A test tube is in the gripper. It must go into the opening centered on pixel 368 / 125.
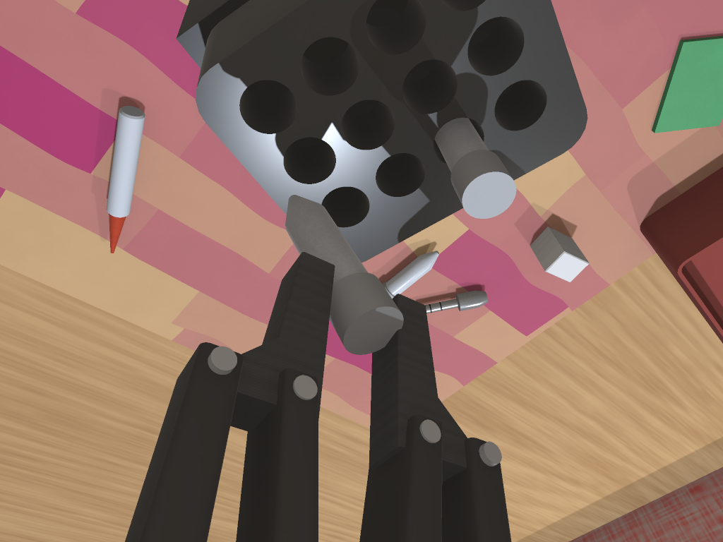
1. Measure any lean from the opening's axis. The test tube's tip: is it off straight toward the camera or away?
Toward, by 4°.
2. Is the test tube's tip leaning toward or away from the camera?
It's leaning toward the camera.
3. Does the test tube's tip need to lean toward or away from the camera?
It needs to lean away from the camera.
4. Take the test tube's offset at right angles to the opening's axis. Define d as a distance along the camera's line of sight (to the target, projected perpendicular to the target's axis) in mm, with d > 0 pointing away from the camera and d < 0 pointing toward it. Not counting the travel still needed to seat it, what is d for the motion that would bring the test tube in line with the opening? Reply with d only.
-11
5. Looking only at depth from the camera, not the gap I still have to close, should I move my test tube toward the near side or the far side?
Toward the near side.
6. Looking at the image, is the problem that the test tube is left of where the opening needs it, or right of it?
It's left of it.
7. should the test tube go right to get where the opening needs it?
yes
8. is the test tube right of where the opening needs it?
no
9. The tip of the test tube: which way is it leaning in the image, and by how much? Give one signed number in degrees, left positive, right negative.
16°
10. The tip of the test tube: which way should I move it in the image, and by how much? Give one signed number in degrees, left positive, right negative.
-16°
